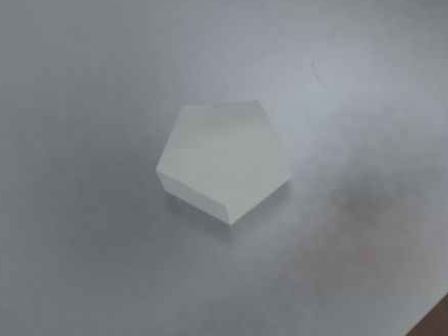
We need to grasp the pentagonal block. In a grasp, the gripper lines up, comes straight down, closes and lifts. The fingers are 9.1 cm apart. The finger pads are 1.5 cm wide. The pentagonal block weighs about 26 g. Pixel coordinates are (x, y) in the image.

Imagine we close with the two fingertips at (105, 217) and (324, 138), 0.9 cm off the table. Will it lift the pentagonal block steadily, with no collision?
Yes
